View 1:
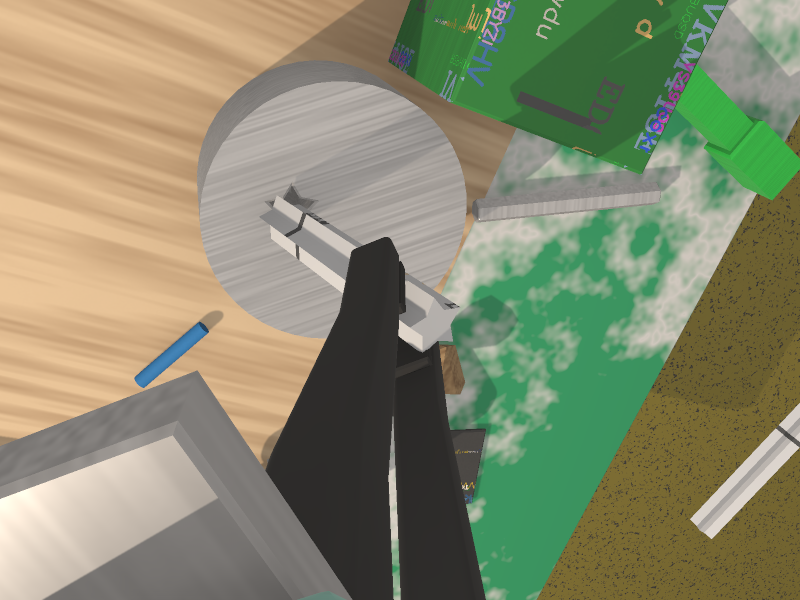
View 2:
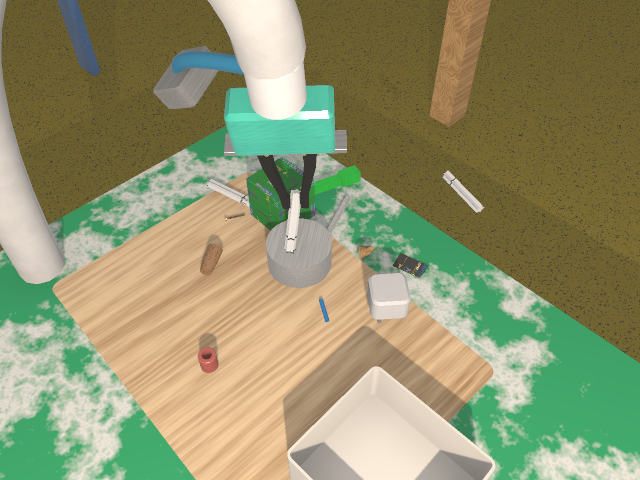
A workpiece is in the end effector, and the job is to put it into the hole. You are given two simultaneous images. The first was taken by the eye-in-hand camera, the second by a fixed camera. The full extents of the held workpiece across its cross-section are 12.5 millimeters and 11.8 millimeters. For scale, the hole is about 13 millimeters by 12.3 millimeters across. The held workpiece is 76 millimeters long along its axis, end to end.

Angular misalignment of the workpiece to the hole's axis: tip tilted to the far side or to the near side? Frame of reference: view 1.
near side
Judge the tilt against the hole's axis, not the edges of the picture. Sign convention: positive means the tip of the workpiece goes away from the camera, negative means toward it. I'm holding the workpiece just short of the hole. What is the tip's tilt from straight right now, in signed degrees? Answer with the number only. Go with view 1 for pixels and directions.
-5
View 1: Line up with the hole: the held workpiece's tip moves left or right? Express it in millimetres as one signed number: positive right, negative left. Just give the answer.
3.7
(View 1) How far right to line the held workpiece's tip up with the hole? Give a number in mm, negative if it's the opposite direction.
3.7
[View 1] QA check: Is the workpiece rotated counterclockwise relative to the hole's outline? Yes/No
Yes
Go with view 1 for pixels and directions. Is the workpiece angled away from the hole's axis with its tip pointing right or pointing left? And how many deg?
17 degrees left
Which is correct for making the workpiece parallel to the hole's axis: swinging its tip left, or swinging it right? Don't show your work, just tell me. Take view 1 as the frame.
right
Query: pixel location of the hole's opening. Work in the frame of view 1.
[292, 209]
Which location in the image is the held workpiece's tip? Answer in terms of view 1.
[280, 217]
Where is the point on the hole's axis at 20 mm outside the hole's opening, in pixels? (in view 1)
[301, 233]
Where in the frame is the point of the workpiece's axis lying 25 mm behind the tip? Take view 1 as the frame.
[321, 245]
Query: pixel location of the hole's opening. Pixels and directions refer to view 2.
[290, 249]
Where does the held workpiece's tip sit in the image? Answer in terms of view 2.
[289, 249]
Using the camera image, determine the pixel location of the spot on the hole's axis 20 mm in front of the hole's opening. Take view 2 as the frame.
[290, 238]
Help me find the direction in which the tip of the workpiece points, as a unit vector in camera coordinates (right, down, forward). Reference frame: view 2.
[-0.13, 0.83, 0.54]
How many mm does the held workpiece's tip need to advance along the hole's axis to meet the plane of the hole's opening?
4.0 mm
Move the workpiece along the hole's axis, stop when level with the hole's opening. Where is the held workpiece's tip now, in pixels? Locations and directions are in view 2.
[289, 251]
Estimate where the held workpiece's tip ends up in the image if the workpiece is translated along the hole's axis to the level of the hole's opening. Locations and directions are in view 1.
[279, 212]
